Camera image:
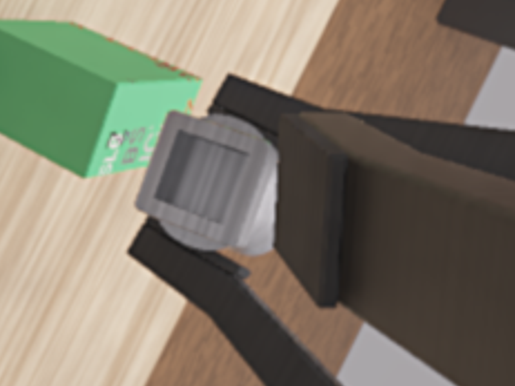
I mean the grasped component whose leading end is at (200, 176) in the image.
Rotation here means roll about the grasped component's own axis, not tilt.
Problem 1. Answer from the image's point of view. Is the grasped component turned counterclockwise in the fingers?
yes
